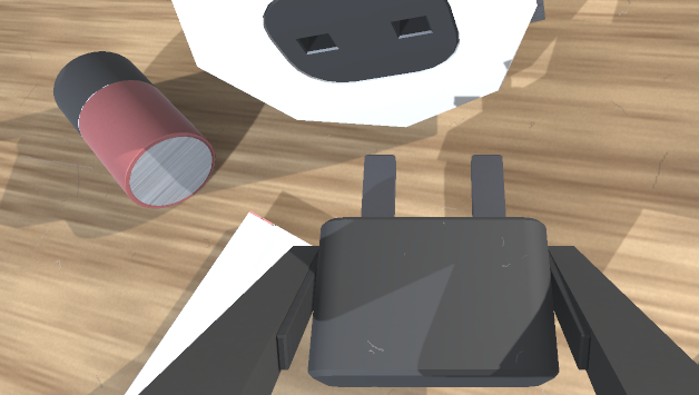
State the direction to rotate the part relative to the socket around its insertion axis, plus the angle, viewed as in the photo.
counterclockwise, 14°

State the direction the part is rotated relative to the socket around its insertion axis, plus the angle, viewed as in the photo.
clockwise, 14°

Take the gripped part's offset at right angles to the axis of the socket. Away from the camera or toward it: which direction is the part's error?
Away from the camera.

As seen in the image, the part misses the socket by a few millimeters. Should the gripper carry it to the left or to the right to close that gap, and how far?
To the left, 15 mm

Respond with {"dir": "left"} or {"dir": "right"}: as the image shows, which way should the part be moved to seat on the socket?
{"dir": "left"}

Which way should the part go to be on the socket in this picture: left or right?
left
